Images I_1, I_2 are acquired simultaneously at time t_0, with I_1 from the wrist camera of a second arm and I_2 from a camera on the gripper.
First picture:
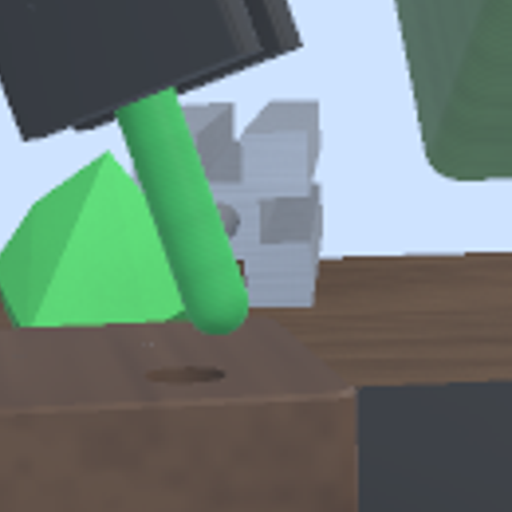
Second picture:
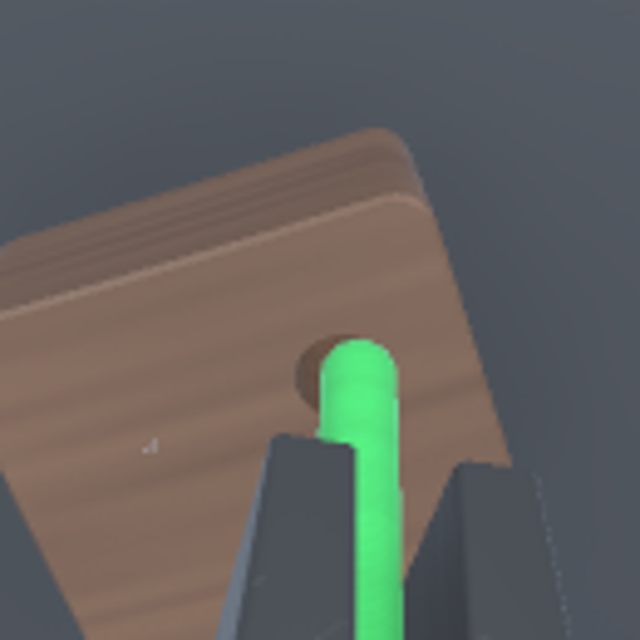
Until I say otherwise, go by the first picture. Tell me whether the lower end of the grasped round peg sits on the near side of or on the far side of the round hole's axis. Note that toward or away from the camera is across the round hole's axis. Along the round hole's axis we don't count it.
near side

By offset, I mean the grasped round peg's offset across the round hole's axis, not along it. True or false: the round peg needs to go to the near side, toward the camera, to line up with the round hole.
False

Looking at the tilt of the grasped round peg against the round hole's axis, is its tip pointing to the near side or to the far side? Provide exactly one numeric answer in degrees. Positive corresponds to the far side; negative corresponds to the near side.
-7.2

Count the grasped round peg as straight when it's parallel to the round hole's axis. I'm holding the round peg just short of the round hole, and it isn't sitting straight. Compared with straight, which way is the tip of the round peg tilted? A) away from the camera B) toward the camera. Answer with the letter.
B

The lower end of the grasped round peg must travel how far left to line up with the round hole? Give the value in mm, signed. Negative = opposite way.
3.5

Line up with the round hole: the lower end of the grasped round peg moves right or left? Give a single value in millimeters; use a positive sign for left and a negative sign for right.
3.5

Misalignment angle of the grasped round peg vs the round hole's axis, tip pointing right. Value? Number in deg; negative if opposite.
17.7

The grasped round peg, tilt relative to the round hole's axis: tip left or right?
right

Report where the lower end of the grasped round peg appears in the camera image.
[227, 333]

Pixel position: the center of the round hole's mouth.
[185, 375]

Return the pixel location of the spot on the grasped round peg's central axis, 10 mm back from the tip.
[185, 214]

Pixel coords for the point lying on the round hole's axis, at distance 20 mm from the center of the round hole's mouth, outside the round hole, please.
[176, 127]

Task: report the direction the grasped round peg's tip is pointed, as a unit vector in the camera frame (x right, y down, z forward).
[0.33, 0.94, -0.07]

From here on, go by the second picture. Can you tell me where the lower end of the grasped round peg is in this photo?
[358, 351]

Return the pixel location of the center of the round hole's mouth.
[341, 377]

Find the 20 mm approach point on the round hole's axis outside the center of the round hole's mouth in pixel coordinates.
[360, 525]

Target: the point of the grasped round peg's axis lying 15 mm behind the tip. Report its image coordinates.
[358, 520]

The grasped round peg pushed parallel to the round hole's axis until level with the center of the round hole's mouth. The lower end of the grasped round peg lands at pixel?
[355, 330]

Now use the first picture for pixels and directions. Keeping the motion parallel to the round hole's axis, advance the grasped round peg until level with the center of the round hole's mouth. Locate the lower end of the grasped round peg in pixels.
[228, 378]
